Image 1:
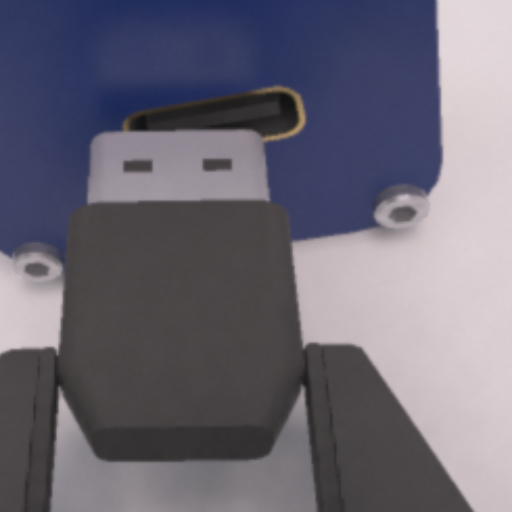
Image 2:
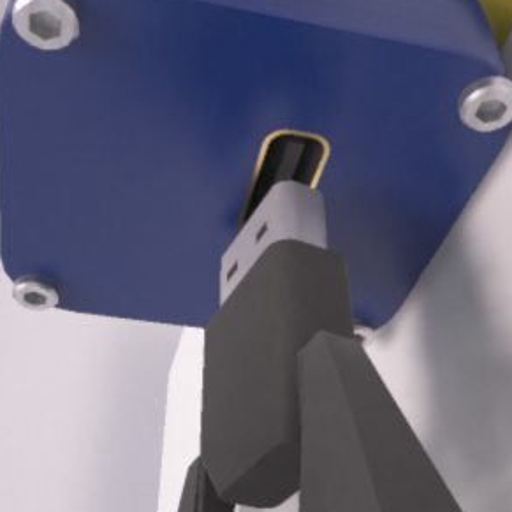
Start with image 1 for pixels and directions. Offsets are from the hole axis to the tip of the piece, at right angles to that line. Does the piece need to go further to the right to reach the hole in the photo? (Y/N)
Y
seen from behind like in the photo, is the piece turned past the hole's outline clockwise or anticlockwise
clockwise
